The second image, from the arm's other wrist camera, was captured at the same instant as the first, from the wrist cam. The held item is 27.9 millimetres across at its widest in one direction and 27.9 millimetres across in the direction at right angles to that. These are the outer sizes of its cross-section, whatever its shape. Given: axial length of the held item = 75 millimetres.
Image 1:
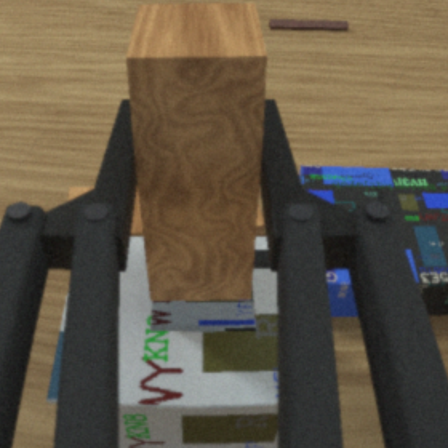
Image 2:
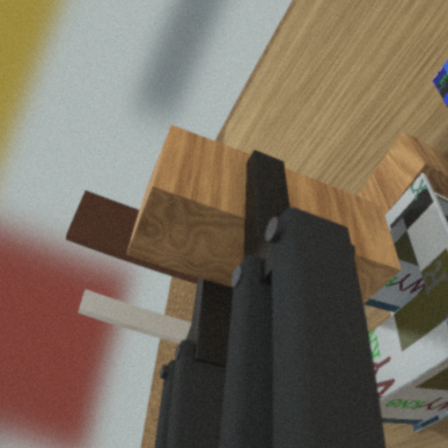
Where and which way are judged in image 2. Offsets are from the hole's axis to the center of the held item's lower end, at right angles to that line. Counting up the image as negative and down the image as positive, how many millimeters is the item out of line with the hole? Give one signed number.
-2.9 mm
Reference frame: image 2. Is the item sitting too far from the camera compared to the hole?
Yes
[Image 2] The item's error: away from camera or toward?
Away from the camera.
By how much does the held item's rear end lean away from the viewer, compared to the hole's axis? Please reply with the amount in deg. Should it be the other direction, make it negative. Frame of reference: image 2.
0
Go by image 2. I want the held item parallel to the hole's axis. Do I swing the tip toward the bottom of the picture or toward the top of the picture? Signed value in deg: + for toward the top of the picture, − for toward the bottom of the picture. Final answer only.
-1
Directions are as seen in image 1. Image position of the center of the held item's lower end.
[200, 263]
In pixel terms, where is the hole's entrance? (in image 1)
[203, 291]
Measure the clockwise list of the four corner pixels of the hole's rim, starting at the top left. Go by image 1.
[155, 254], [249, 254], [256, 330], [150, 331]
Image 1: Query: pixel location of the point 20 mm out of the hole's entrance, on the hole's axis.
[203, 244]
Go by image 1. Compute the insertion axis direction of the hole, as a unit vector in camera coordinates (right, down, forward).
[0.00, 0.84, 0.54]
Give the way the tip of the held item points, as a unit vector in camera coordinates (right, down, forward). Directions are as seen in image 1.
[0.01, 0.84, 0.54]
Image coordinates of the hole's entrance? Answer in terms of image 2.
[385, 277]
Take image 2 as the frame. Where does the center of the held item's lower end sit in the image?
[366, 261]
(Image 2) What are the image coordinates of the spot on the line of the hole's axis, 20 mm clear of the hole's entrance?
[337, 261]
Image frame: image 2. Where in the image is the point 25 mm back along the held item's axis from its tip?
[302, 241]
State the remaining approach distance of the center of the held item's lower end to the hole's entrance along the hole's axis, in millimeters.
6.7 mm
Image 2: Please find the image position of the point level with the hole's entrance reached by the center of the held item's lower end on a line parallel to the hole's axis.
[380, 266]
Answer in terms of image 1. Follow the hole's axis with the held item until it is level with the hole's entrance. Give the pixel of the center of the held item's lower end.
[200, 278]
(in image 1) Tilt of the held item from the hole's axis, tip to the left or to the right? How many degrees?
1 deg right
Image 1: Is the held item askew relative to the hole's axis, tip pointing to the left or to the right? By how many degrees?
1 deg right
